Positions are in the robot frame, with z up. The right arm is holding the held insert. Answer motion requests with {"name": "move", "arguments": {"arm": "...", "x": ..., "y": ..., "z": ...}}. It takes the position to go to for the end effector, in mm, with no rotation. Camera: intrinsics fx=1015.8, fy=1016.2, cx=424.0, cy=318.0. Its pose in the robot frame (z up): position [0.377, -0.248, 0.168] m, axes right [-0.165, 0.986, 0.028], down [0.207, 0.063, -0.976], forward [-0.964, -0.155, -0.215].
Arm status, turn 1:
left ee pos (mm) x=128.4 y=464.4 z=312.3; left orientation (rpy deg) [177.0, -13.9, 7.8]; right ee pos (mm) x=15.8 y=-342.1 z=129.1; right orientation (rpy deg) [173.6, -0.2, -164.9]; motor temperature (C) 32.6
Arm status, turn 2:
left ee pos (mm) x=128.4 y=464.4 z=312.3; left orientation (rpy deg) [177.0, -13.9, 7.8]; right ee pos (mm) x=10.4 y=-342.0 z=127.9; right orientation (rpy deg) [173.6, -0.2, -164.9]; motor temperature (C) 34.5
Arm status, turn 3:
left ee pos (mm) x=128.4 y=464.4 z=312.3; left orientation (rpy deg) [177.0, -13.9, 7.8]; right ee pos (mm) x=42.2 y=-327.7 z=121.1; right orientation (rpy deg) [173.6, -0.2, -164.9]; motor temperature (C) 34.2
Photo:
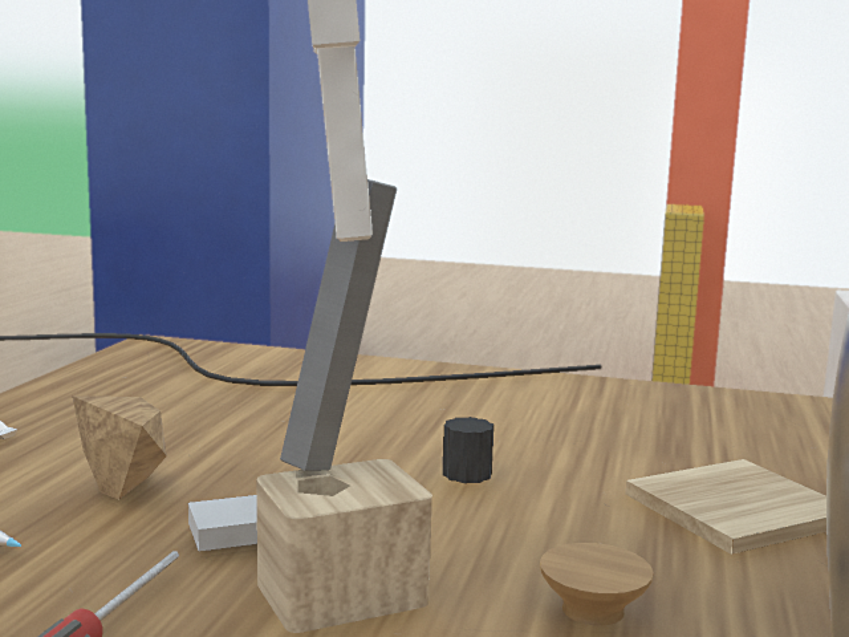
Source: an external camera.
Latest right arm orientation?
[173.6, -0.2, -164.9]
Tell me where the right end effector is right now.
x=42.2 y=-327.7 z=121.1
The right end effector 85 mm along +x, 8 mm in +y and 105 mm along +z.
{"name": "move", "arguments": {"arm": "right", "x": 127.2, "y": -319.7, "z": 226.1}}
